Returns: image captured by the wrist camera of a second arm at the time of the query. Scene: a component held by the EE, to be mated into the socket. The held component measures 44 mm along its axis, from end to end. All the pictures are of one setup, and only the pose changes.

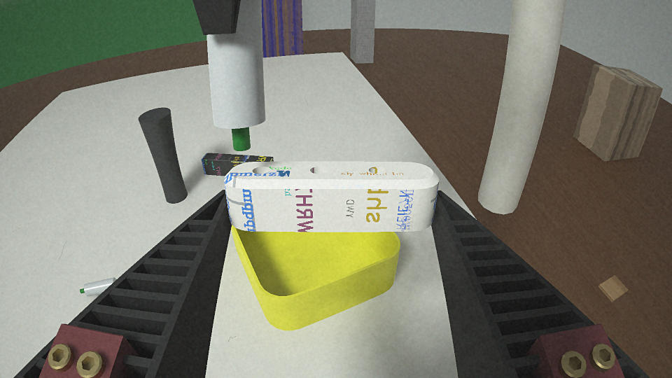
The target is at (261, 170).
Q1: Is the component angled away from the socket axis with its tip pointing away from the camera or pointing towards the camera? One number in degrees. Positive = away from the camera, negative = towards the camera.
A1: 0

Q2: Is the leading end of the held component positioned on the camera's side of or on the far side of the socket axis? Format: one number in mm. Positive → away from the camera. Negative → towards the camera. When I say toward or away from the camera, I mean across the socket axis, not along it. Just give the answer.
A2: -4

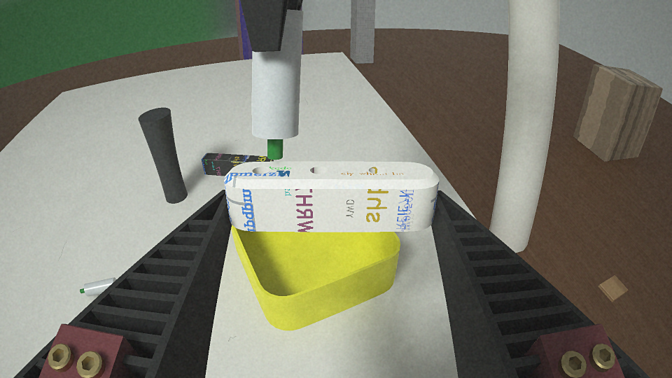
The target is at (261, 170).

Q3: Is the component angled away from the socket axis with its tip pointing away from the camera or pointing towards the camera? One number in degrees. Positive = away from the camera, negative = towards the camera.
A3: -2

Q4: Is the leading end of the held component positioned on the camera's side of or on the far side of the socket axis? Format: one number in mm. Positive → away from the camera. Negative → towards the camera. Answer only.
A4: 6

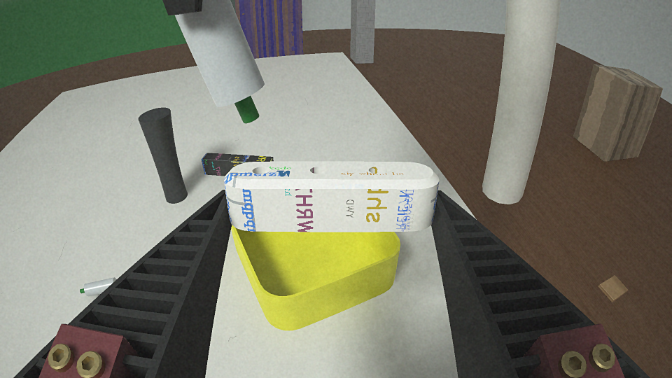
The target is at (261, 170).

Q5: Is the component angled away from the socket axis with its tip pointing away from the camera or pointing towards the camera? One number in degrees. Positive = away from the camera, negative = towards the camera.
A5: 4

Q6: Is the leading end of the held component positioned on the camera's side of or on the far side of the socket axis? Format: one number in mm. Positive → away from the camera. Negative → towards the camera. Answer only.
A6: -3

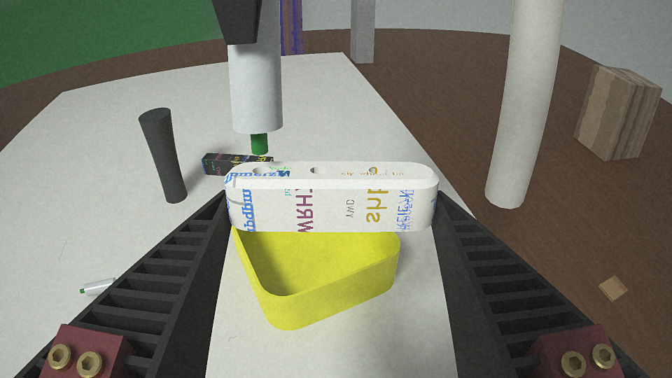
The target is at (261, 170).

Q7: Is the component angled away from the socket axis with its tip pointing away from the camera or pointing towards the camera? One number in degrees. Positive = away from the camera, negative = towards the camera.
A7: 0

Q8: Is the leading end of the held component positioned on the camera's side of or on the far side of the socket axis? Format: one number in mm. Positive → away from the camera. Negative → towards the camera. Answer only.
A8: 0

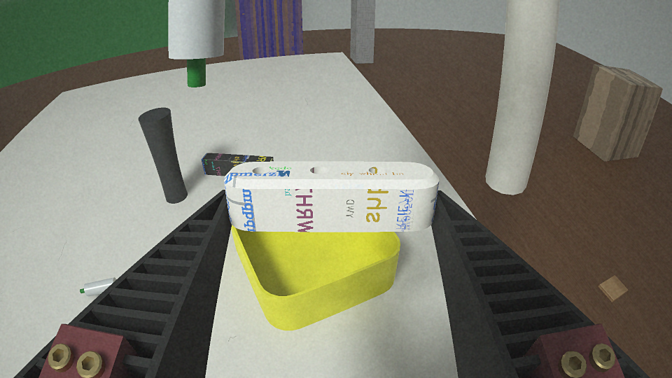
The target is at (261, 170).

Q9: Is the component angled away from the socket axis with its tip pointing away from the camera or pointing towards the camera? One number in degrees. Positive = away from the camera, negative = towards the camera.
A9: 2

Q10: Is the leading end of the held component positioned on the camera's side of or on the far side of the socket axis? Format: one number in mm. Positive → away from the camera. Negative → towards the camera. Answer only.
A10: -4
